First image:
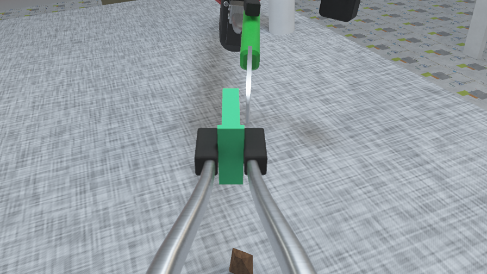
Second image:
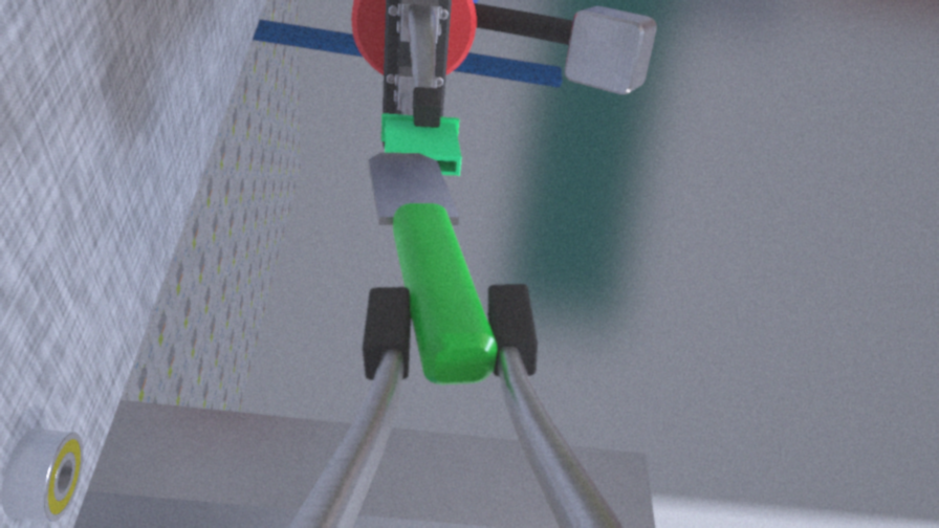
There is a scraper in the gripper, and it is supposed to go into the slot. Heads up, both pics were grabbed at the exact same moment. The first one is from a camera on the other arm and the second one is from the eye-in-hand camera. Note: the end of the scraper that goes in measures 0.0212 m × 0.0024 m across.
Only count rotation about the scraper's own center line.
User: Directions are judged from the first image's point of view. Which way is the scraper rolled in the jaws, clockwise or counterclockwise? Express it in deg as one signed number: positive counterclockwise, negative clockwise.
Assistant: 5
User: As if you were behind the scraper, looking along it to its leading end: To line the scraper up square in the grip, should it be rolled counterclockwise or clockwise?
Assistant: counterclockwise
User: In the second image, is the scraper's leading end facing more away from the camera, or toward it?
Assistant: away
